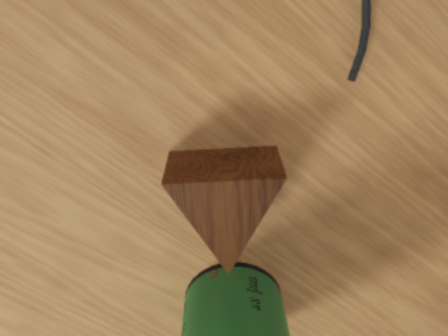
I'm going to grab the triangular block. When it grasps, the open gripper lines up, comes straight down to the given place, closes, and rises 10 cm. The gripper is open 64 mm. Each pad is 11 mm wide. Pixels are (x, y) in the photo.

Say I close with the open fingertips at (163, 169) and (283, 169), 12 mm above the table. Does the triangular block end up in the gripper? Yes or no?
Yes
